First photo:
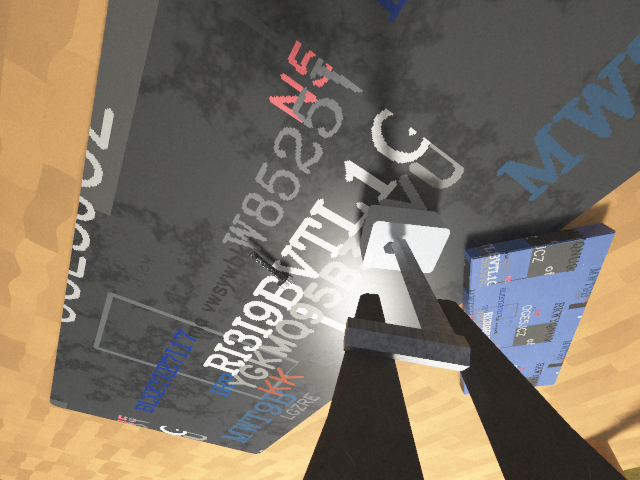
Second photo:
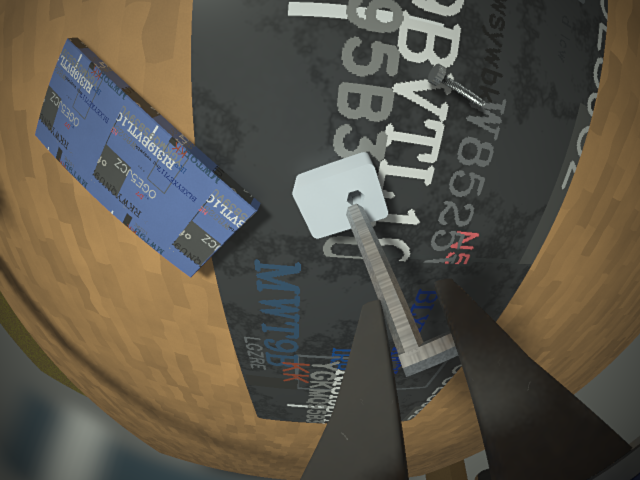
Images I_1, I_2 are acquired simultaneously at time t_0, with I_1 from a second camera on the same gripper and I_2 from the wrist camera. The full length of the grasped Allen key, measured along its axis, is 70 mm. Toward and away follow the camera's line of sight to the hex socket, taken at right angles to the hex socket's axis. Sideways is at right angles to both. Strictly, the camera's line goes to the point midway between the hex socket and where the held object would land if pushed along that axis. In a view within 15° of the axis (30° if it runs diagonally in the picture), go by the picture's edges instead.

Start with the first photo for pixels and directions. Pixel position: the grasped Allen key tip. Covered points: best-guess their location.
(399, 245)

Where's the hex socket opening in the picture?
(391, 247)

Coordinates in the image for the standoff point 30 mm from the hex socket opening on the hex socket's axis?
(407, 294)

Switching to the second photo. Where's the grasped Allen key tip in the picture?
(354, 210)

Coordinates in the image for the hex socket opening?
(355, 198)

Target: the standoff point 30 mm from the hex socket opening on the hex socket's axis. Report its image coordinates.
(363, 239)

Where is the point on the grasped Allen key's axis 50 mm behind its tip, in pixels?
(396, 312)

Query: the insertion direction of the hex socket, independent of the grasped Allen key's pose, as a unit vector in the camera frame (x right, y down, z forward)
[0.01, -0.56, 0.83]

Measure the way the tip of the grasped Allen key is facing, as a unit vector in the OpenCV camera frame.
[-0.19, -0.67, 0.72]

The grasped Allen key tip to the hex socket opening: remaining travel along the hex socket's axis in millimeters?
2.6 mm

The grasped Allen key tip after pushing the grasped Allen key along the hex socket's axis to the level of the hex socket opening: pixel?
(353, 207)

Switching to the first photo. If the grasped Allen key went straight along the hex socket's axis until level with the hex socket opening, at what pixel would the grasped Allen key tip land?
(398, 241)

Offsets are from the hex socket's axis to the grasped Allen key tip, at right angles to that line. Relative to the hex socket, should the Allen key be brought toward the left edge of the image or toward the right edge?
It should be brought toward the left edge.

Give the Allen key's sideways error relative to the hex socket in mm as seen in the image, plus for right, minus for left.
+3.8 mm

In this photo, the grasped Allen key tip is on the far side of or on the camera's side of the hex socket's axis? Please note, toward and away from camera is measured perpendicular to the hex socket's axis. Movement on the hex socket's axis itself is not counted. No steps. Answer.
camera's side

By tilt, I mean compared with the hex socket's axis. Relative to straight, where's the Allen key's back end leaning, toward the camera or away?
It's leaning toward the camera.

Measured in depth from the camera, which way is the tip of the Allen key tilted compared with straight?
Away from the camera

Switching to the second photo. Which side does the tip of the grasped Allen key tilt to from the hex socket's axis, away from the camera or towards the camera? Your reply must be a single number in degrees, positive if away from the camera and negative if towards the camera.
-11

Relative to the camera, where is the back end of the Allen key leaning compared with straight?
Away from the camera

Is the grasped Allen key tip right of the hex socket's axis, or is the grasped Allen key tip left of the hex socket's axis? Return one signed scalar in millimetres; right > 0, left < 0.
-1.5
